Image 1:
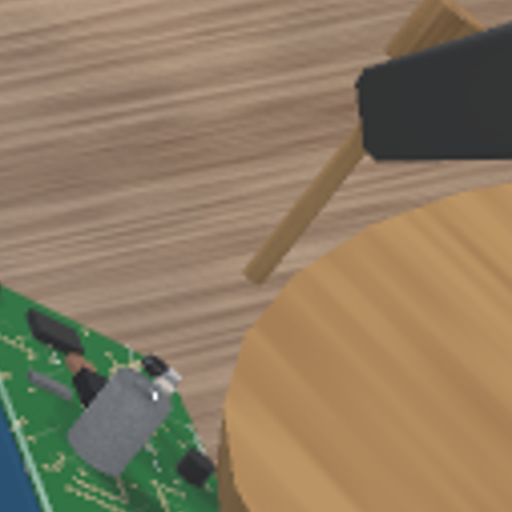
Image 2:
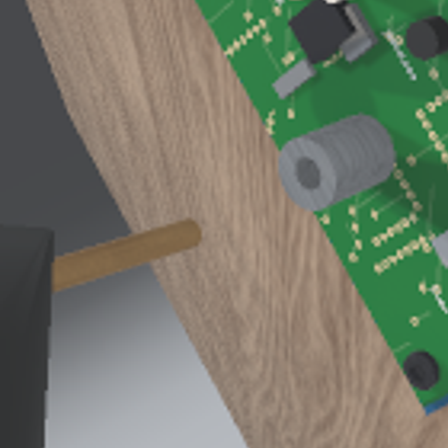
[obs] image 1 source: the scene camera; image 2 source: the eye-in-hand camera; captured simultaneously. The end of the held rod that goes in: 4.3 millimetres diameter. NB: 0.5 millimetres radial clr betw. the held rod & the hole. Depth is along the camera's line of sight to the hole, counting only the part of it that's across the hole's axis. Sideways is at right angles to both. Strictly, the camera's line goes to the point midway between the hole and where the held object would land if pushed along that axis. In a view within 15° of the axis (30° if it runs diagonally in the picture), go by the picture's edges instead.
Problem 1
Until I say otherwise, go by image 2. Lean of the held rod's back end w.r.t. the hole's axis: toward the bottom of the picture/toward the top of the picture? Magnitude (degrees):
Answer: 5° up
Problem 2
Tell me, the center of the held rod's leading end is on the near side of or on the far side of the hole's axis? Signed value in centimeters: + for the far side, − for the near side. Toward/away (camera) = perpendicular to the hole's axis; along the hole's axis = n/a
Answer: -0.20
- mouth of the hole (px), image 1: (144, 390)
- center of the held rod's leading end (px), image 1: (251, 278)
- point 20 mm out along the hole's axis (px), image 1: (212, 305)
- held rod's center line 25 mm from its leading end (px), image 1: (342, 163)
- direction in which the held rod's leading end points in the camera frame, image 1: [-0.60, 0.72, 0.35]
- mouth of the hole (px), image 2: (306, 174)
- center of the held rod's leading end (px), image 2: (191, 232)
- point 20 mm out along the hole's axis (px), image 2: (218, 211)
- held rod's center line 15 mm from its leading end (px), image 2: (111, 257)
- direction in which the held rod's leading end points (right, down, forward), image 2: [0.65, -0.10, 0.75]
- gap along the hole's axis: 2.81 cm
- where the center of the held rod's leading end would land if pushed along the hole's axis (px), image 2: (318, 178)
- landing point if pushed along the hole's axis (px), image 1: (154, 399)
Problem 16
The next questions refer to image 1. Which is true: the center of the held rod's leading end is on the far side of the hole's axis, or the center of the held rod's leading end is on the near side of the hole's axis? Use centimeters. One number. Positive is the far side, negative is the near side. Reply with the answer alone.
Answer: -0.03
